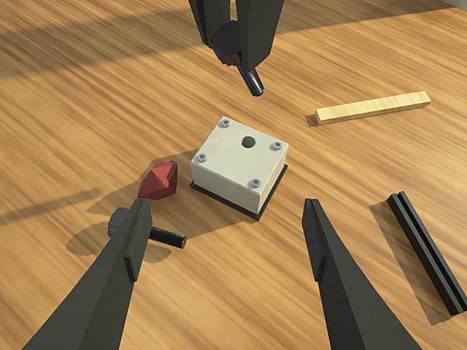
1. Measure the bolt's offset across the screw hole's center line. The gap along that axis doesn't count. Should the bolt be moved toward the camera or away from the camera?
toward the camera

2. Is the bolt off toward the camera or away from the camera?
away from the camera

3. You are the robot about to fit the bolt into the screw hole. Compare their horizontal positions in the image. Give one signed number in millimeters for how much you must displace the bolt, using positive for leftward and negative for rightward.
+3.3 mm

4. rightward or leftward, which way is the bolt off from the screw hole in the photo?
rightward

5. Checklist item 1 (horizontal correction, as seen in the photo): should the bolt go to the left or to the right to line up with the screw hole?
Left

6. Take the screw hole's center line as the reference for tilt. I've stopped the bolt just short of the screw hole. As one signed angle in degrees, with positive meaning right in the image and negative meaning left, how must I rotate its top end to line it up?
18°

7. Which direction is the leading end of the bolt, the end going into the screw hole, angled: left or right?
right

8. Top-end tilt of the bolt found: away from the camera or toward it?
The top end is tilted 11° toward the camera.
